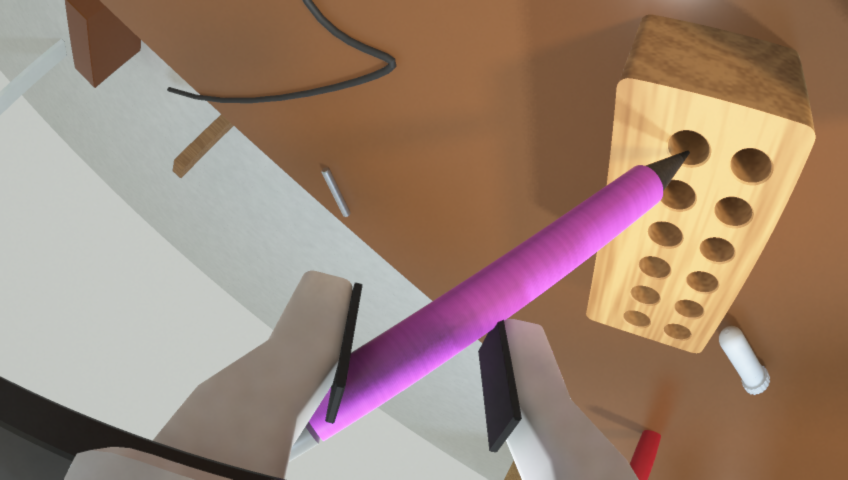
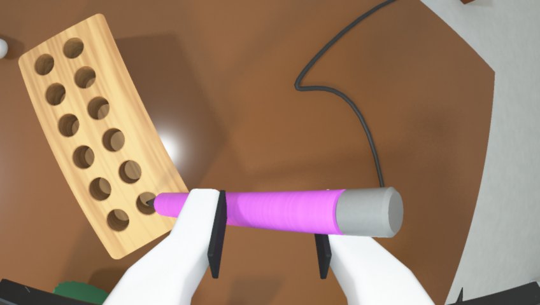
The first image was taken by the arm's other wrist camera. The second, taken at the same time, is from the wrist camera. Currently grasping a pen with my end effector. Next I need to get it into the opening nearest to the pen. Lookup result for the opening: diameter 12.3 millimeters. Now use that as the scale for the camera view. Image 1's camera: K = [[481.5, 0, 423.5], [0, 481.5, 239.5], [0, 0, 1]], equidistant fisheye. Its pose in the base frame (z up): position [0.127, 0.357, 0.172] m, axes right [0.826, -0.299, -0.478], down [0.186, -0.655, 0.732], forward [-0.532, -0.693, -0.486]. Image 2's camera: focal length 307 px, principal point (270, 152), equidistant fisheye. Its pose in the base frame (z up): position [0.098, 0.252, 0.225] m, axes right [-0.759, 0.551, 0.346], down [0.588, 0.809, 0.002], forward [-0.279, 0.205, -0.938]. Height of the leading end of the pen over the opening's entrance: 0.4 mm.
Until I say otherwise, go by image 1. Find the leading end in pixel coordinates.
(688, 152)
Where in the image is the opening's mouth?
(688, 149)
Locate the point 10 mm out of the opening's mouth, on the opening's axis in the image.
(684, 172)
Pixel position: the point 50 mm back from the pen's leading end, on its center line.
(574, 237)
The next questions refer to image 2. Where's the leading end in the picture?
(146, 202)
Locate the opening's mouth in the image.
(147, 203)
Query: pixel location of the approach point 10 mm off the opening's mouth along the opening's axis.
(146, 206)
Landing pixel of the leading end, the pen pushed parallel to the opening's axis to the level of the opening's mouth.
(146, 202)
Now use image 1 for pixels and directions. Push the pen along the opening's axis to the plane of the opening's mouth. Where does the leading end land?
(688, 151)
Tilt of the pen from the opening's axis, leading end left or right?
Right
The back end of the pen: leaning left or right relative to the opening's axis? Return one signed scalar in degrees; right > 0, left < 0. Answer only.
-24.6
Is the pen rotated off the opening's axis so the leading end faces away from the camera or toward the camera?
Away
